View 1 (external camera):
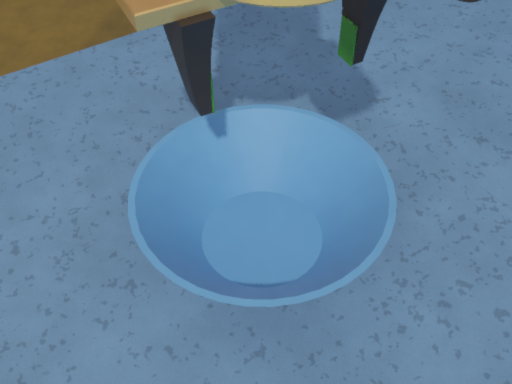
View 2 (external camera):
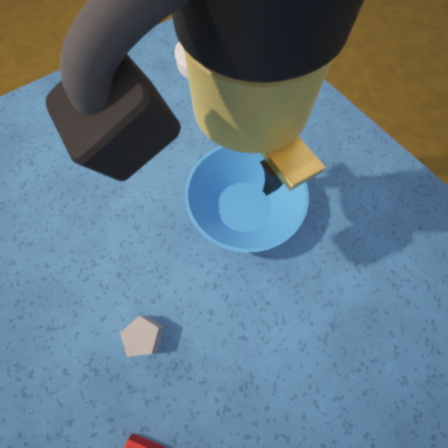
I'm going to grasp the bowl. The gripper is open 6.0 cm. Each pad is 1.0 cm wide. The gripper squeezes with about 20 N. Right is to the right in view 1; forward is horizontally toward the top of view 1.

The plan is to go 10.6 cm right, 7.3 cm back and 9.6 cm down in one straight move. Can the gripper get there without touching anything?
Yes.
